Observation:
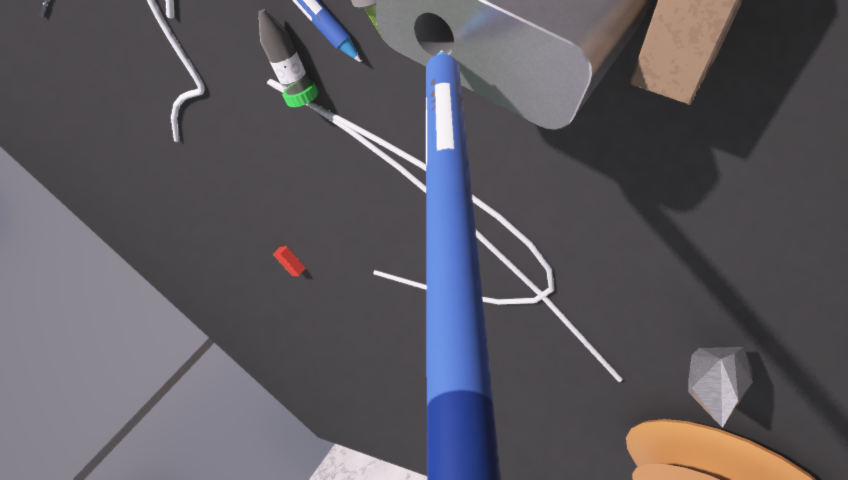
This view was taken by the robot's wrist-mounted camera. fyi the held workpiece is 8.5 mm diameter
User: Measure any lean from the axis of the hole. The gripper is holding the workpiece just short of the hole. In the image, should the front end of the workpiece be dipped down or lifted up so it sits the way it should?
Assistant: down

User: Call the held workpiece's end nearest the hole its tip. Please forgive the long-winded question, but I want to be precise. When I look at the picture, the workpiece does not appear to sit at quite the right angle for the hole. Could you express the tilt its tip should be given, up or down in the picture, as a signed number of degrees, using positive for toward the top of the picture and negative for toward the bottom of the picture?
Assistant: -18°

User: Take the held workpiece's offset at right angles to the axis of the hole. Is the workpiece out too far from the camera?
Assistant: No

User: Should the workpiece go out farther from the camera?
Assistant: Yes

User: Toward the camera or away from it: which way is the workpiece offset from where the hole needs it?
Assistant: Toward

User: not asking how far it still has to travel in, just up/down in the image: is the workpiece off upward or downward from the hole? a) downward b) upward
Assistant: a

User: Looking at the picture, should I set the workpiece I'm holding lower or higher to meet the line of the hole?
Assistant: higher

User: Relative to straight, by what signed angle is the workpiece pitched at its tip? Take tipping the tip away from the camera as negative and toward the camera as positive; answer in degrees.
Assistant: -30°
